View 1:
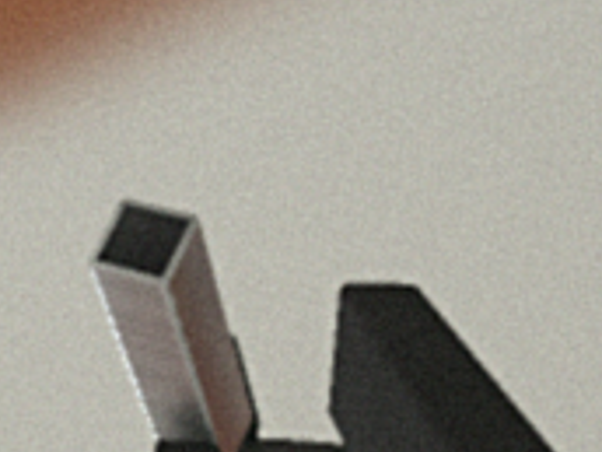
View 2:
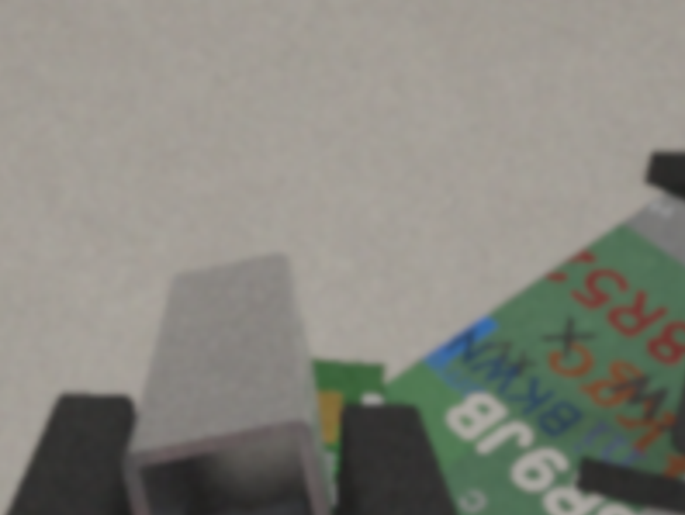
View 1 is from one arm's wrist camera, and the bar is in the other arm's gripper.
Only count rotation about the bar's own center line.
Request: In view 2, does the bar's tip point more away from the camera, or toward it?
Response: Away

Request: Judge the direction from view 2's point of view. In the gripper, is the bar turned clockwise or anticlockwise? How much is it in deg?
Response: Anticlockwise, 14 deg

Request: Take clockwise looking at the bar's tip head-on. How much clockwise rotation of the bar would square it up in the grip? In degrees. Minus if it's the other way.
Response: -14
